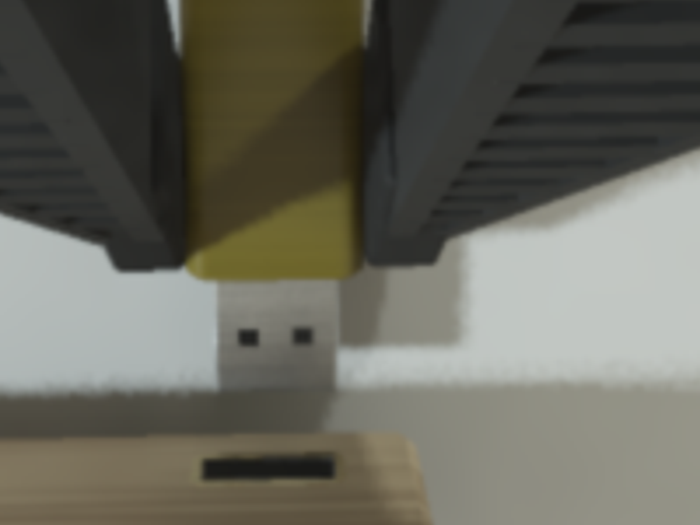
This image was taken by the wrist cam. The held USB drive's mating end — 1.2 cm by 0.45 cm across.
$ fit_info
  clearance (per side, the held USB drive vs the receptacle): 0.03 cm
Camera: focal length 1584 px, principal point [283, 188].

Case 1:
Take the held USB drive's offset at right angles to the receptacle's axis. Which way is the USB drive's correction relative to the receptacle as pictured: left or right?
Left
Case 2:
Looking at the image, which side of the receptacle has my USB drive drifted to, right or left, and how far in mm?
Right, 0.9 mm
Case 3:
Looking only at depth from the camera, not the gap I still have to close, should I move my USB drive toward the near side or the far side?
Toward the near side.
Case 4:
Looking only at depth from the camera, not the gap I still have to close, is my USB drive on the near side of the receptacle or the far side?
It's on the far side.
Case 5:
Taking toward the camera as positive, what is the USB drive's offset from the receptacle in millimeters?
-11.8 mm
